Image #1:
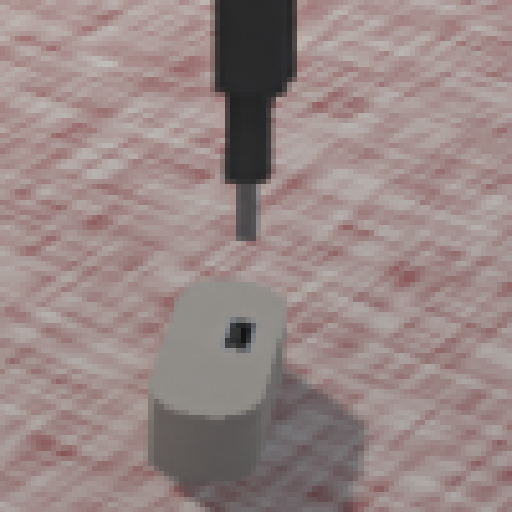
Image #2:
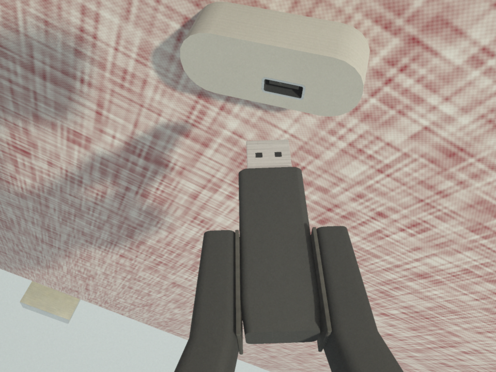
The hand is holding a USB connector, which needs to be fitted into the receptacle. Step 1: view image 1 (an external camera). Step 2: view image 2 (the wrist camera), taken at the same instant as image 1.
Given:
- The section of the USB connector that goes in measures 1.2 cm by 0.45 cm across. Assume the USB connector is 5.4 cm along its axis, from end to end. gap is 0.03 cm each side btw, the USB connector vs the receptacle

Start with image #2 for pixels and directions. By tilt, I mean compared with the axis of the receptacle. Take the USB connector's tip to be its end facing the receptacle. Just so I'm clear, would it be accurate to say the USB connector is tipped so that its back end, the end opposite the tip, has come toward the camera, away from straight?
Yes
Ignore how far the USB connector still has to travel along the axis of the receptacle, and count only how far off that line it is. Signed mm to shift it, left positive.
0.8 mm
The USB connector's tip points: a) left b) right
a
